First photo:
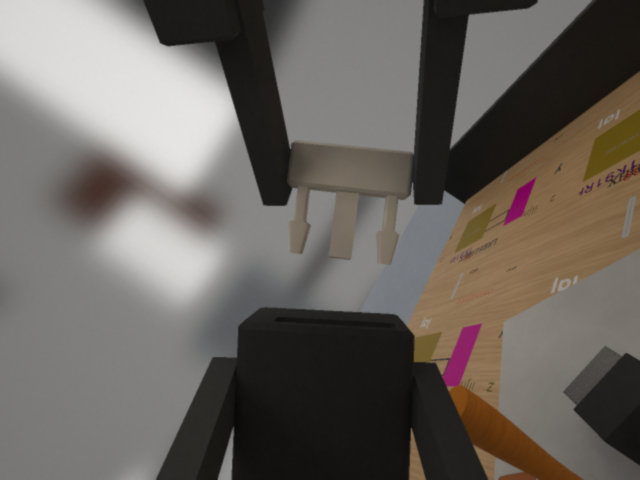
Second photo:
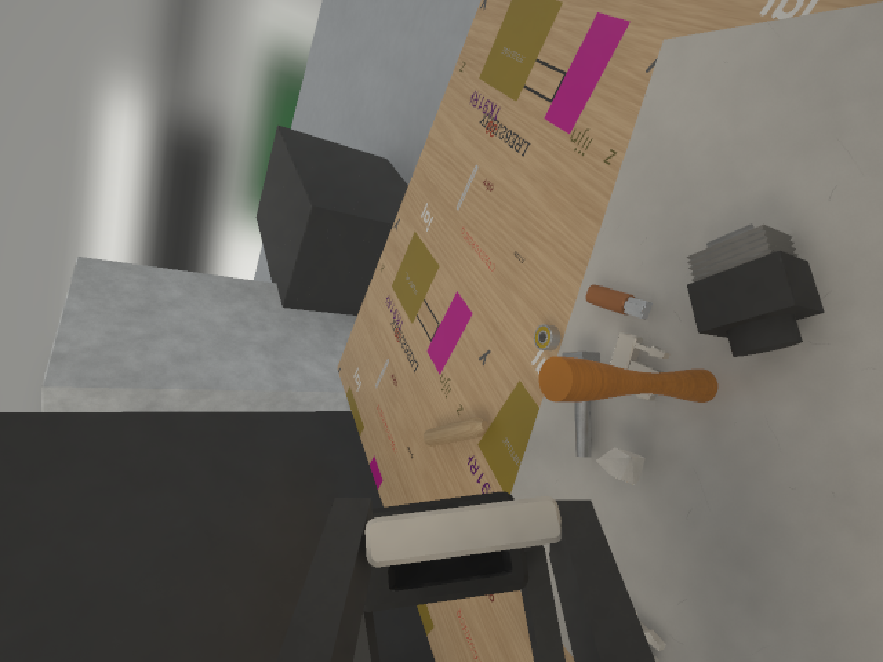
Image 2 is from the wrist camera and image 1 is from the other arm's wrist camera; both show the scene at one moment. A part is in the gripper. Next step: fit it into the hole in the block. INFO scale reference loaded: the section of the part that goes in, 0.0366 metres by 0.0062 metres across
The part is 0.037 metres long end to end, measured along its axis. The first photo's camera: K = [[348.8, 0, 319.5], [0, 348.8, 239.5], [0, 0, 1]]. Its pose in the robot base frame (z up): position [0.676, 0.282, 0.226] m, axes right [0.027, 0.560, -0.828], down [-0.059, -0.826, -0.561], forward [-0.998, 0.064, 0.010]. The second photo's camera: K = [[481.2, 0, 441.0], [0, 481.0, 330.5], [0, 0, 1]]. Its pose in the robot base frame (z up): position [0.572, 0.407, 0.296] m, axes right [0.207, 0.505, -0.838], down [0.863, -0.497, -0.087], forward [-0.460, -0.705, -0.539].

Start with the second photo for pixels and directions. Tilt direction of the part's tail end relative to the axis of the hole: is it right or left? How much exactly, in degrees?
4° right
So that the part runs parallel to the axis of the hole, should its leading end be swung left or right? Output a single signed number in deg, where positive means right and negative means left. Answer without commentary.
4
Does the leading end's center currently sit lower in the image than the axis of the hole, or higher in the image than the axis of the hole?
higher
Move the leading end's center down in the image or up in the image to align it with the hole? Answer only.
down
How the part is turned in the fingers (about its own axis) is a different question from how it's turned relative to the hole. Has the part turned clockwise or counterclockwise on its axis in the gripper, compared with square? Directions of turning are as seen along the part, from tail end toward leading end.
counterclockwise
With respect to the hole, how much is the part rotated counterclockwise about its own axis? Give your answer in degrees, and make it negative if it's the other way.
0
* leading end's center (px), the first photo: [339, 258]
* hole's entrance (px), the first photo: [335, 322]
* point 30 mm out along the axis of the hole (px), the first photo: [339, 225]
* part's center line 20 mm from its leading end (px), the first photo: [346, 198]
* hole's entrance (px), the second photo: [450, 570]
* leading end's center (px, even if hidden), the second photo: [449, 538]
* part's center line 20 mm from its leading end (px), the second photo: [457, 534]
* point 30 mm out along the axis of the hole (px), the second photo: [452, 572]
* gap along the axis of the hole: 19.4 mm
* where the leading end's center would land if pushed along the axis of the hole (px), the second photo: [448, 540]
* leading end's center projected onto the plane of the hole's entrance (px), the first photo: [337, 317]
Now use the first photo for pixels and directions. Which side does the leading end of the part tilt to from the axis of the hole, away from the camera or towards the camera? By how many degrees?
0°
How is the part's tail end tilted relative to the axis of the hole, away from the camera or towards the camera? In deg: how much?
0°
